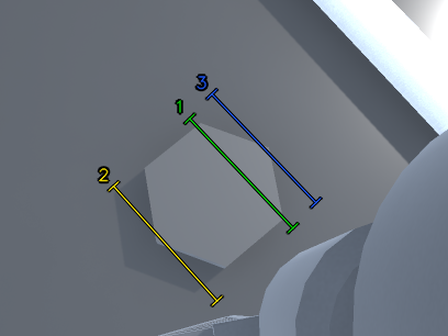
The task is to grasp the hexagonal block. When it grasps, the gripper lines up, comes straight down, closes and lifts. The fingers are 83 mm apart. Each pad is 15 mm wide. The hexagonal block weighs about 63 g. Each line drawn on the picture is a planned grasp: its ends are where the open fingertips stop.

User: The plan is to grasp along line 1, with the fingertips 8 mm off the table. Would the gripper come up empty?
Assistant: No
